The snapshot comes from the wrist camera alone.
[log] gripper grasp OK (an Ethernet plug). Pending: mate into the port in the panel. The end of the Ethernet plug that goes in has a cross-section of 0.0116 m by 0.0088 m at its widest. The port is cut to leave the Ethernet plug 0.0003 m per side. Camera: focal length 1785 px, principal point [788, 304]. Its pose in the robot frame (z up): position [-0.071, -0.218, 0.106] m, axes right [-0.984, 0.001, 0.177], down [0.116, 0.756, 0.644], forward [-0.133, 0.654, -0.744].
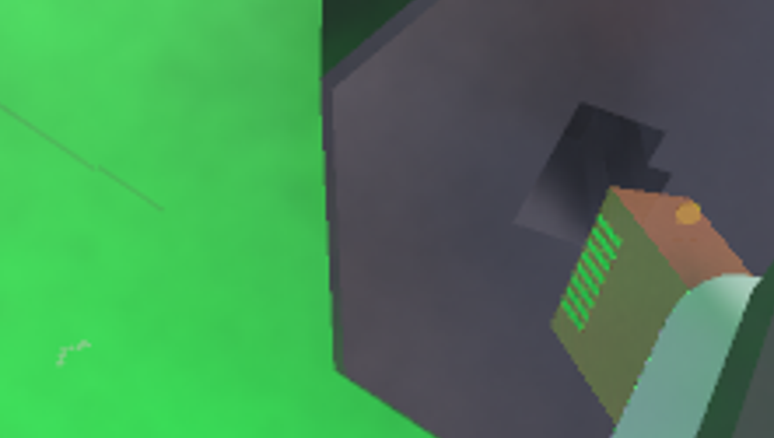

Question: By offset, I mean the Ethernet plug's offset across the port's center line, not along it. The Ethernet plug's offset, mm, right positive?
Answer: 1 mm

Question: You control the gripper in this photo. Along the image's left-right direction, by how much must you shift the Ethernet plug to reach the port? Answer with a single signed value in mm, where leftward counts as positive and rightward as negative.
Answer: +1 mm

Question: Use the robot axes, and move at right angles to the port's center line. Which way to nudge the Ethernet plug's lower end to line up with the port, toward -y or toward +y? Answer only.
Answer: +y

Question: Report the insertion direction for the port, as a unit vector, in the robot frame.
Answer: [0.00, 0.00, -1.00]

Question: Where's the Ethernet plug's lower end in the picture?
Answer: [618, 260]

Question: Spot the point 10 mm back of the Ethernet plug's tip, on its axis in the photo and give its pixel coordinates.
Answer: [679, 343]

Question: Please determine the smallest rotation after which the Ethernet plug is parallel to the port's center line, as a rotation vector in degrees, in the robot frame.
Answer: [-1, 18, 0]

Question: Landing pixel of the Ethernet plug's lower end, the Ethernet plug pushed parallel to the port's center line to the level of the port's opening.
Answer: [601, 158]

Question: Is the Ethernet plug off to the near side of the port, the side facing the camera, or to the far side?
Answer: near

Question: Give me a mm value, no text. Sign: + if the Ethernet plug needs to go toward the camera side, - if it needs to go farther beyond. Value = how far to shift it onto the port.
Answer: -2

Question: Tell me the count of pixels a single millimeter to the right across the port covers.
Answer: 13.2

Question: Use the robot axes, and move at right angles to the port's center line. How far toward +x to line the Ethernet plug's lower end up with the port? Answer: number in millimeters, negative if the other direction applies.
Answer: +1

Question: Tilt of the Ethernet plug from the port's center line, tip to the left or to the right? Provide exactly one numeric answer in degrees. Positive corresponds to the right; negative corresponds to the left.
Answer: -18

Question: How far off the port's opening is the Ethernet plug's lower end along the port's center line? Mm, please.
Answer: 12 mm

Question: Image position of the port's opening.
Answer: [588, 178]

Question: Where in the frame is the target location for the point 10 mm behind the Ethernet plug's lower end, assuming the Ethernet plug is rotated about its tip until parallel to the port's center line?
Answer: [634, 354]

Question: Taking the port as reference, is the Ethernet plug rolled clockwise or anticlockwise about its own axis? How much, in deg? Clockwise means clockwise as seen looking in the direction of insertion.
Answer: Anticlockwise, 2 degrees

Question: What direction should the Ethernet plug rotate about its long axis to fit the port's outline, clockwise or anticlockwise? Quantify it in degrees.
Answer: Clockwise, 2 degrees
